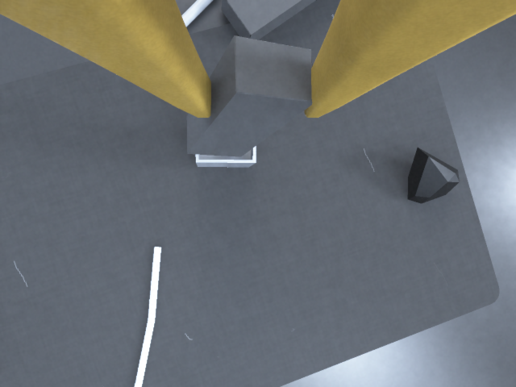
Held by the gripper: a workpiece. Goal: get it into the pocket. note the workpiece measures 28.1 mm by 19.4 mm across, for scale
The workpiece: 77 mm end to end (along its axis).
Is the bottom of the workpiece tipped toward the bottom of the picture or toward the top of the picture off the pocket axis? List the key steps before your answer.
Bottom at x=214, y=137
50 mm back along its center line: x=248, y=100
If it were straight, that would be at x=215, y=118
The difference has a component of 20.5 px toward the top of the picture
At about 2.59 px/mm, that's 20.5 / 2.59 = 7.9 mm
Its tail end leans asin(7.9 / 50) = 9° that way, so its bottom points toward the bottom of the picture
Final answer: down
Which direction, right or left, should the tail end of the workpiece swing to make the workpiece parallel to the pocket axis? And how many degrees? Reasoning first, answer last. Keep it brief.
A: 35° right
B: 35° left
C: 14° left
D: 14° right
Bottom at x=214, y=137
50 mm back along its center line: x=248, y=100
If it were straight, that would be at x=215, y=118
The difference has a component of 32.5 px right
At about 2.59 px/mm, that's 32.5 / 2.59 = 12.5 mm
Its tail end leans asin(12.5 / 50) = 14° that way, so its bottom points left
Final answer: C
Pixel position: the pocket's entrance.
x=226, y=140
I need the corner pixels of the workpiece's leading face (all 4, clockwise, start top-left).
x=186, y=116, x=239, y=121, x=240, y=157, x=187, y=154
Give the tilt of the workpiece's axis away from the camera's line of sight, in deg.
23
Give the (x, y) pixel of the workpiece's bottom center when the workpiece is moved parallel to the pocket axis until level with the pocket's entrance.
x=214, y=139
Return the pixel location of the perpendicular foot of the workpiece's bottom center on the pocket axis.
x=226, y=139
